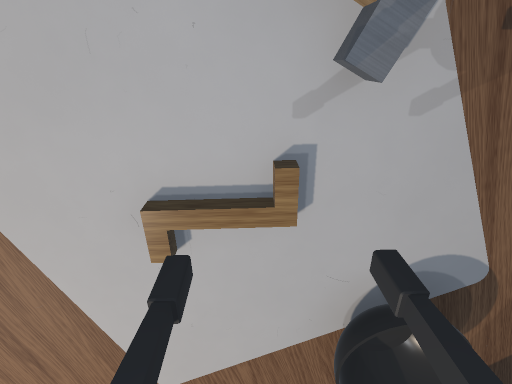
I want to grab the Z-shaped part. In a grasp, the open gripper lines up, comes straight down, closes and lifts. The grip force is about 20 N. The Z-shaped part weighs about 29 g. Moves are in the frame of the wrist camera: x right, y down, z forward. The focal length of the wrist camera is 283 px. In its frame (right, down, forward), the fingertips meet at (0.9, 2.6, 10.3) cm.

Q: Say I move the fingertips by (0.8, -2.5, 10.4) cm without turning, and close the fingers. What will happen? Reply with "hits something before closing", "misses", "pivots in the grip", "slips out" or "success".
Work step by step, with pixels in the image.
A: Open fingertips: (235, 194) and (323, 192)
Their height above the table: 1.0 cm
Way in: clear.
The fingers overlap it by 0.7 cm from their tips.
Width at the pads: 1.6 cm
Once gripped, the pads press on it head-on.
Weight: about 29 g
Center of mass: (220, 213), 5.1 cm horizontally from the middle of where it's gripped
The pads can hold that.
Answer: success
